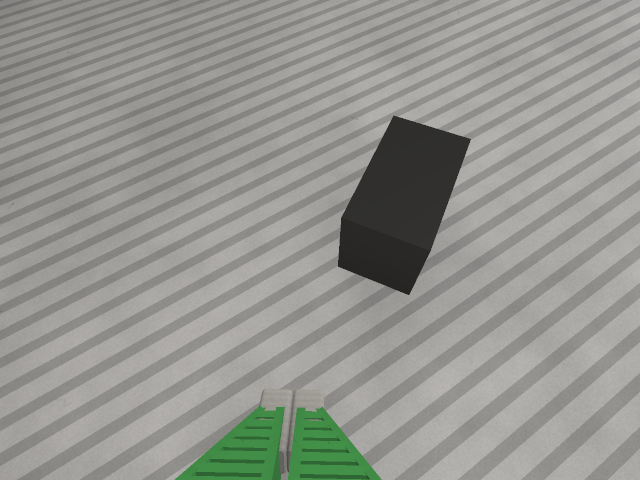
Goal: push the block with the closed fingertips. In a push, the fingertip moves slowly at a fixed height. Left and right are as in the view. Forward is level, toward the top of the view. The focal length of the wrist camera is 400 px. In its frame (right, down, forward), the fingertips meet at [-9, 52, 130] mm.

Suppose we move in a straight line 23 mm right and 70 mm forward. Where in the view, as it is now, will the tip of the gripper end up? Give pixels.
[354, 218]

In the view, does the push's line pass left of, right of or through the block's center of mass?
Left of it

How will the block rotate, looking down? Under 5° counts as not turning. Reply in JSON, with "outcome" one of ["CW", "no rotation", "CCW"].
{"outcome": "CW"}
